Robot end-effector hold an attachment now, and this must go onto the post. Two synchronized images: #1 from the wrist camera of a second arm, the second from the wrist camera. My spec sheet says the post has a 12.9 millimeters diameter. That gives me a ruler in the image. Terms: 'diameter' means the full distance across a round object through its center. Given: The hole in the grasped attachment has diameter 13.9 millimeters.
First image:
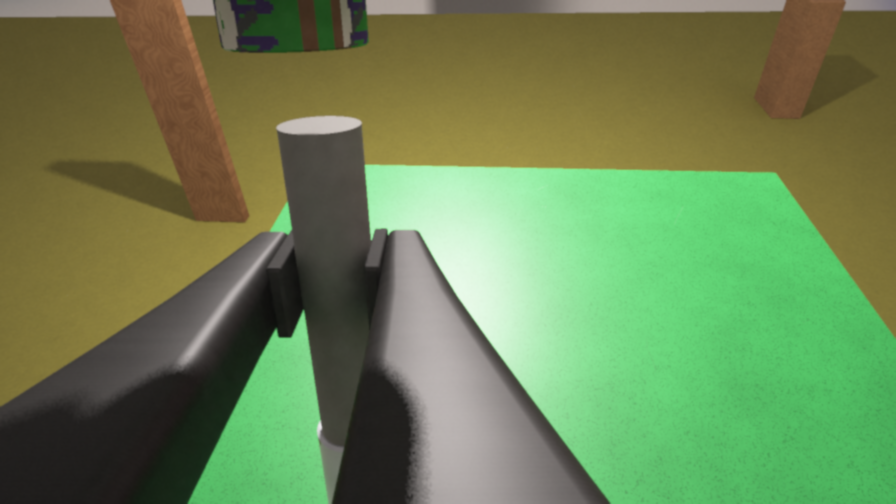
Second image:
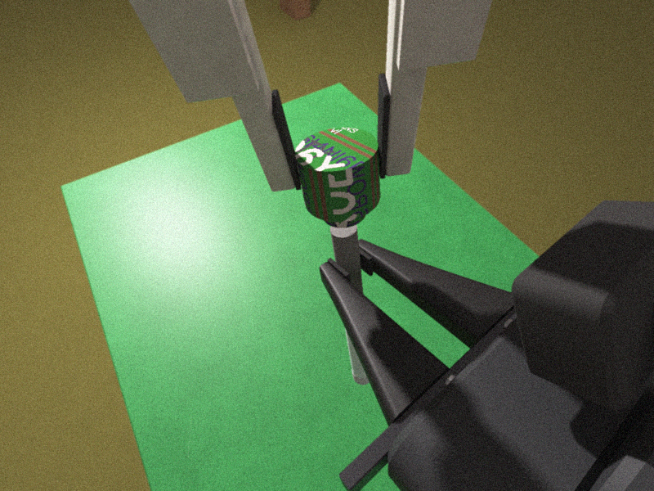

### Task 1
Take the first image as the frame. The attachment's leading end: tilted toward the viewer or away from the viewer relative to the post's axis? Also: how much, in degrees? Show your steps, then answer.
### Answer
If it were straight, the attachment would be seen about 86° from end-on
It's seen about 86° from end-on
Its rear end leans 86 - 86 = 0°
So: 0 degrees

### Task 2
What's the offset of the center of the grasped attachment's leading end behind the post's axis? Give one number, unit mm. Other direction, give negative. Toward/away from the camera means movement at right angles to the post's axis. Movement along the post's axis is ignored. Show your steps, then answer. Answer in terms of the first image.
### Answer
The first image: leading end at [297, 45], post at [319, 124]
The second image: leading end at [344, 213], post at [343, 228]
Let g be the gap along the axis, d the offset away from the first image's camera, and s the offset to the right in the first image
s ≈ -1.8 mm
In the first image it looks 10.8 mm out along the axis: 0.98 g + 0.21 d = 10.8
In the second image it looks 1.1 mm across the axis (right is positive): -0.75 d + 0.66 s = 1.1
Solving: g = 11.7 mm, d = -3.1 mm
So: -3.1

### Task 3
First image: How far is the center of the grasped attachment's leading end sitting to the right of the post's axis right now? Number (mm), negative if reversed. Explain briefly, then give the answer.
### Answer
Leading end at [297, 45], post at [319, 124]
Gap along the axis ≈ 11.7 mm
Pushed straight on, it lands at [307, 129]
Its miss has a component of 12.2 px to the left
Scale that way ≈ 6.76 px/mm
Offset = 12.2 / 6.76 = 1.8 mm
So: -1.8

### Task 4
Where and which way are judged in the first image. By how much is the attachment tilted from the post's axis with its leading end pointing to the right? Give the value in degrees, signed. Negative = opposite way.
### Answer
0
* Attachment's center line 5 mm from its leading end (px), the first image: [292, 6]
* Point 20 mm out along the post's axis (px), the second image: [339, 194]
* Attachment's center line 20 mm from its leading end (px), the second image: [339, 175]
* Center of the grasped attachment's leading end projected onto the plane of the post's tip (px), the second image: [346, 232]
